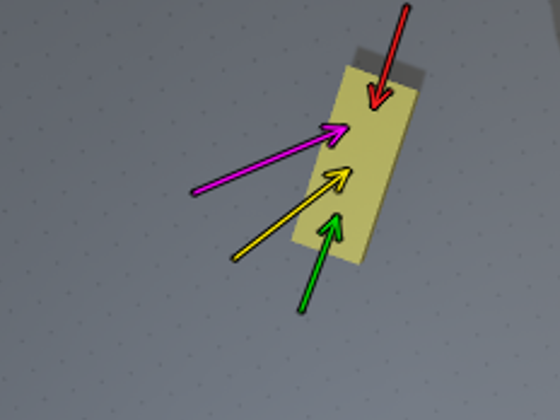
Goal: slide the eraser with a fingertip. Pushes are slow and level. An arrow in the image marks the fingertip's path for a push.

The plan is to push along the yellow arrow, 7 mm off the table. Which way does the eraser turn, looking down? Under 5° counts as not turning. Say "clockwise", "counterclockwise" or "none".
counterclockwise
